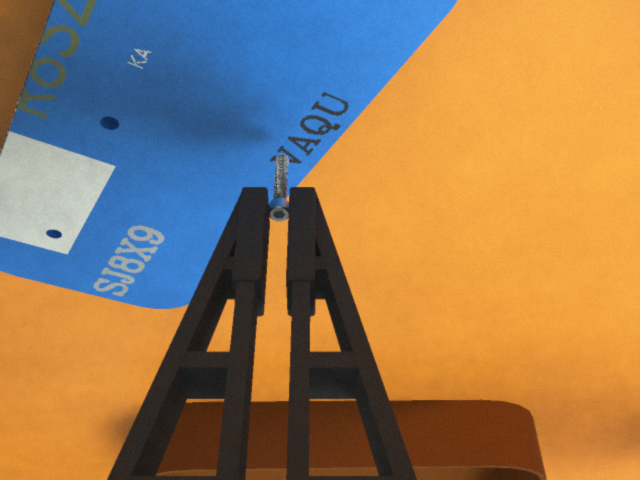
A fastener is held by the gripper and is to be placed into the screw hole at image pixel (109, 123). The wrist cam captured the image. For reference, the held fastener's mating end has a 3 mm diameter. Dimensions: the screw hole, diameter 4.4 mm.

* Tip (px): [282, 158]
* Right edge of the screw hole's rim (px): [119, 124]
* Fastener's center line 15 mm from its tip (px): [279, 201]
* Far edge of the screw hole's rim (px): [109, 129]
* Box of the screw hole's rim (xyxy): [100, 116, 119, 129]
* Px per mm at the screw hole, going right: 4.4
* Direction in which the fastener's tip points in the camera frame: [0.00, -0.70, 0.72]
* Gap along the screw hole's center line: 7.0 mm
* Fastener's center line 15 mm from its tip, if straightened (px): [282, 208]
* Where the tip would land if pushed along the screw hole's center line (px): [282, 137]
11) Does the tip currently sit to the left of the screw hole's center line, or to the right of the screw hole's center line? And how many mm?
Right, 40.4 mm
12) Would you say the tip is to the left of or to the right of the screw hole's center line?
Right
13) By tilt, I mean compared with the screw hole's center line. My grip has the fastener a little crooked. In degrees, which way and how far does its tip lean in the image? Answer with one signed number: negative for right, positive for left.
-3°
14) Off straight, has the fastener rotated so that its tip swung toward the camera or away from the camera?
Away from the camera
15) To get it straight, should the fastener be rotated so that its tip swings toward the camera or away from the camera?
Toward the camera
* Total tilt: 9 degrees
